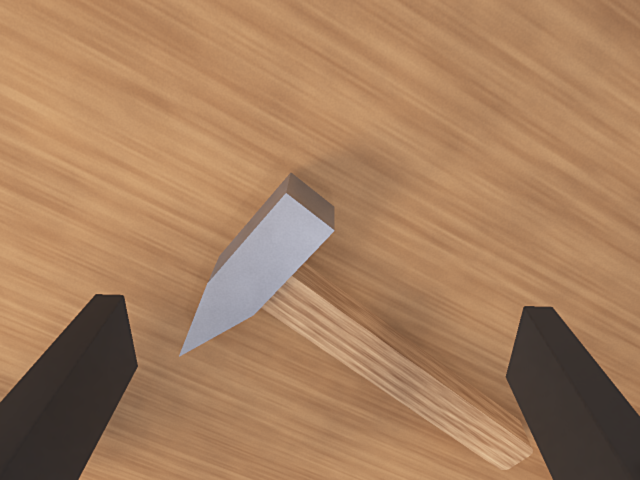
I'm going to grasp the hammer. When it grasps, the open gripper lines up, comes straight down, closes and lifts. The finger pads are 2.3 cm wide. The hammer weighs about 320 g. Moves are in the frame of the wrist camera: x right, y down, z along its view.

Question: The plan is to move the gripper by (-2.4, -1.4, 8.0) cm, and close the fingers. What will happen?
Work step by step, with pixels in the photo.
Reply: Open fingertips: (149, 261) and (377, 268)
Their height above the table: 0.8 cm
Way in: clear.
The fingers overlap it by 1.5 cm from their tips.
Width at the pads: 5.0 cm
Once gripped, the pads press on it about 35° from head-on.
Weight: about 320 g
Center of mass: (273, 274), 0.5 cm horizontally from the middle of where it's gripped
The pads can hold that.
Answer: It's held firmly, and lifts cleanly.

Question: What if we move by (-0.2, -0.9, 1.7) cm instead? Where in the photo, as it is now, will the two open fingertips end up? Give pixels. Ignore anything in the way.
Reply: (148, 291) and (483, 300)

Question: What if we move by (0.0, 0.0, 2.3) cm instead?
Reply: (162, 317) and (482, 326)

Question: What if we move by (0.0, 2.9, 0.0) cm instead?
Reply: (131, 446) and (514, 458)

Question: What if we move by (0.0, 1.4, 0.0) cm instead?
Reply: (131, 387) and (514, 398)
